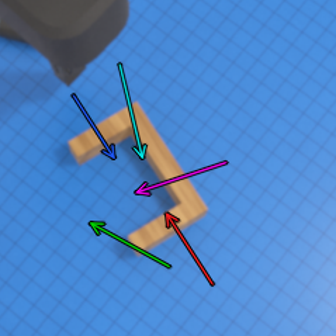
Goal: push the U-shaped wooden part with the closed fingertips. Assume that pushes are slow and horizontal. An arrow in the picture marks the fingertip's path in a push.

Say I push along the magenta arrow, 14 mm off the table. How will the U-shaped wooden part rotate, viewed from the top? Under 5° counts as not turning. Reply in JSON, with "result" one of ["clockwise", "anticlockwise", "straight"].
{"result": "clockwise"}
